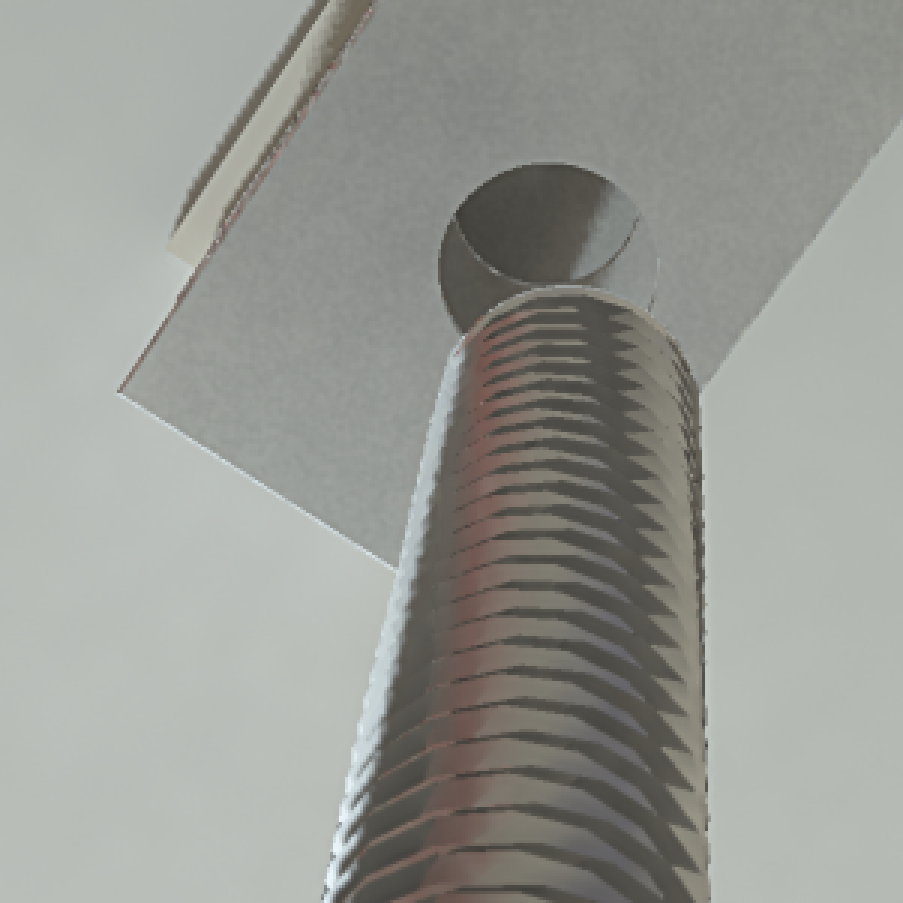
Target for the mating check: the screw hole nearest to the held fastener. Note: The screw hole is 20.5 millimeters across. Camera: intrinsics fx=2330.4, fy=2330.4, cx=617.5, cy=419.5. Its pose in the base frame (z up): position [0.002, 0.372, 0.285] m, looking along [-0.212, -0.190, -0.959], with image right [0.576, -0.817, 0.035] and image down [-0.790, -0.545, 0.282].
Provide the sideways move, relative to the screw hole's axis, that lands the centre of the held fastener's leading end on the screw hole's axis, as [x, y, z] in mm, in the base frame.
[-0.3, 1.6, 0.0]
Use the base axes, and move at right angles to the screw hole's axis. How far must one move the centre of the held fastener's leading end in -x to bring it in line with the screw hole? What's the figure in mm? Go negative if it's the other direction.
0.3
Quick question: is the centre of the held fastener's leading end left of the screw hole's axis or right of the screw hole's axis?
right
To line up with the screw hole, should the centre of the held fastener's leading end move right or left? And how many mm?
left, 1.4 mm
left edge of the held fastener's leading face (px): (451, 399)
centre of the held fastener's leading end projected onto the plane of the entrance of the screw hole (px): (563, 279)
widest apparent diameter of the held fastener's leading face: 237 px
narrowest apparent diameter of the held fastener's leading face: 217 px
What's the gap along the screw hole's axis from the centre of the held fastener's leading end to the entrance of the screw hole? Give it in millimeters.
Unclear from nearly end-on: probably 38 to 61 mm. A look from the side would help.
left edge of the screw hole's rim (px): (437, 272)
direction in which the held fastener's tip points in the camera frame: [0.02, -0.40, 0.92]
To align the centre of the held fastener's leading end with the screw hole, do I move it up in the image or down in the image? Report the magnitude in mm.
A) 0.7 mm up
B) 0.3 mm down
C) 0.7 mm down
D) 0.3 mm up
A
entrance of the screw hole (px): (548, 272)
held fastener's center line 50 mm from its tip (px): (534, 748)
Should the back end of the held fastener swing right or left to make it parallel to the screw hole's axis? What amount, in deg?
right, 3°
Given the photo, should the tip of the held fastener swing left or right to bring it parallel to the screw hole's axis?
left
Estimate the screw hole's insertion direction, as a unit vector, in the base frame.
[0.00, 0.00, -1.00]
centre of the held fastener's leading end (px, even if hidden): (570, 401)
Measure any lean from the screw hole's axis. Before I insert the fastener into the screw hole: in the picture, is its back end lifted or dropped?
Dropped
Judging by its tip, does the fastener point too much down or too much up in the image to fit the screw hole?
up
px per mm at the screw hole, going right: 10.8
